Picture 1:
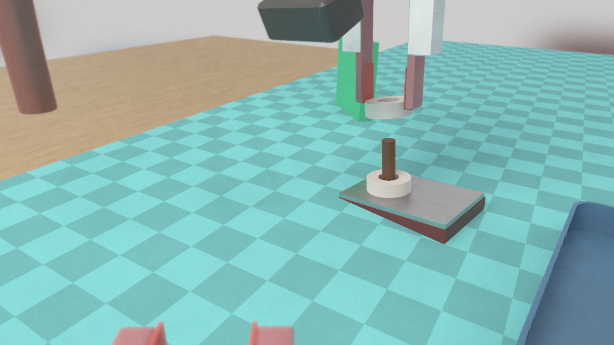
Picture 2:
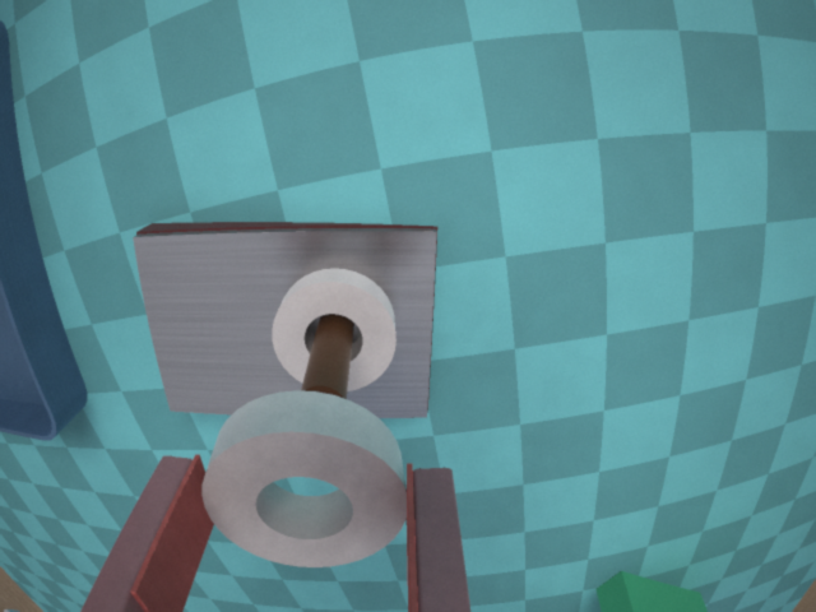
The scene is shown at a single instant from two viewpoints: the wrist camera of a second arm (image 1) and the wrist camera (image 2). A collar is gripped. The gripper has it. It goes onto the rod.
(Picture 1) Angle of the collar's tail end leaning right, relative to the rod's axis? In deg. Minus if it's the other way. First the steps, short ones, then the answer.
Leading end at (389, 114)
10 mm back along its center line: (388, 101)
If it were straight, that would be at (389, 101)
The difference has a component of 0.6 px left
At about 1.36 px/mm, that's 0.6 / 1.36 = 0.4 mm
Its tail end leans asin(0.4 / 10) = 2° that way, so its leading end points right
Final answer: -2

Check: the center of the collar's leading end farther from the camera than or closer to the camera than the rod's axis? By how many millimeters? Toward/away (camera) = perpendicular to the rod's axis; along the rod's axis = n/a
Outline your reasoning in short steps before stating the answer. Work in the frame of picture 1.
Picture 1: leading end at (389, 114), rod at (388, 139)
Picture 2: leading end at (307, 466), rod at (321, 405)
Let g be the gap along the axis, d the offset away from picture 1's camera, and s the offset to the right in picture 1
s ≈ 0.3 mm
In picture 1 it looks 19.2 mm out along the axis: 0.96 g + 0.29 d = 19.2
In picture 2 it looks -0.7 mm across the axis (right is positive): 0.71 d - 0.71 s = -0.7
Solving: g = 20.2 mm, d = -0.7 mm
Final answer: Closer, 0.7 mm
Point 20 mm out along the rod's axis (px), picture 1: (388, 114)
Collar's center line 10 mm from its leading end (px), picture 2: (304, 506)
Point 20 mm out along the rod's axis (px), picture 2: (311, 467)
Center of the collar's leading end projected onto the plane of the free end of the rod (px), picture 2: (318, 404)
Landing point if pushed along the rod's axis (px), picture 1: (389, 140)
